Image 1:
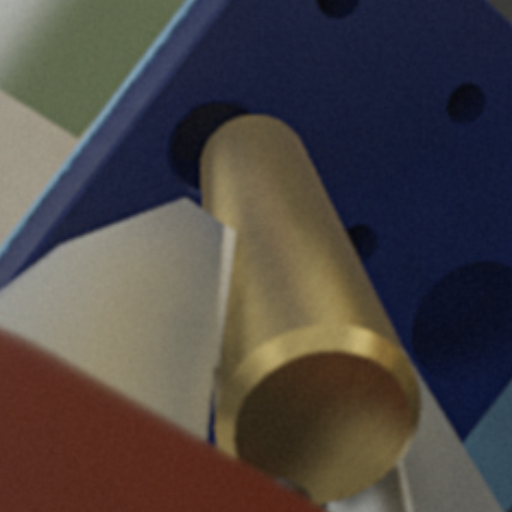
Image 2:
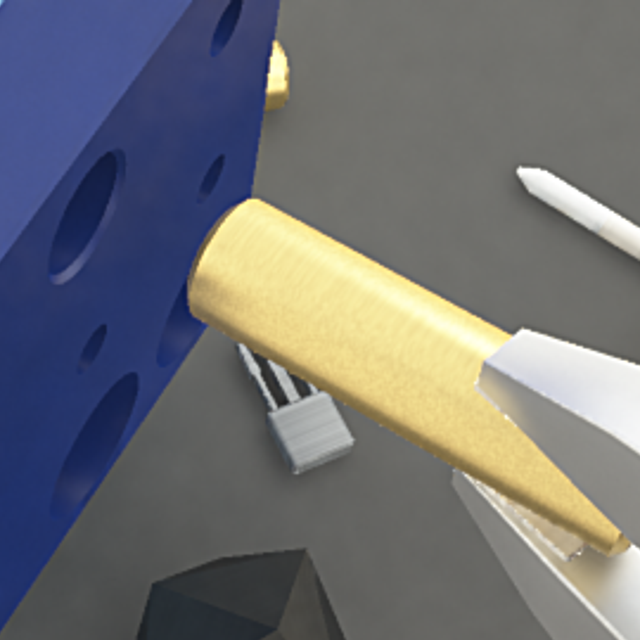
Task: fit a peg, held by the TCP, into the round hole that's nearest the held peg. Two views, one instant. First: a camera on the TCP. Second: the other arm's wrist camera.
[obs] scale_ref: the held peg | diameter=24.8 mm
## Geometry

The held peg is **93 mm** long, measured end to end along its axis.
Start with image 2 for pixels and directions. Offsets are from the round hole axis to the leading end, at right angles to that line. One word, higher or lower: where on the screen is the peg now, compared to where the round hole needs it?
higher

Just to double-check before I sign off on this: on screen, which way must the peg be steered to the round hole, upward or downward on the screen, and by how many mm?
Downward, 5.4 mm

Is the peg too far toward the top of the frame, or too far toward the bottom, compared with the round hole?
Too far toward the top

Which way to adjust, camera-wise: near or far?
Near.

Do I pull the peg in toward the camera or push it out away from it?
Pull it in toward the camera, 2.5 mm.

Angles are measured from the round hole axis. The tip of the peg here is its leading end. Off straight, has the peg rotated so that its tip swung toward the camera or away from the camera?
Away from the camera

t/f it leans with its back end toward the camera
true
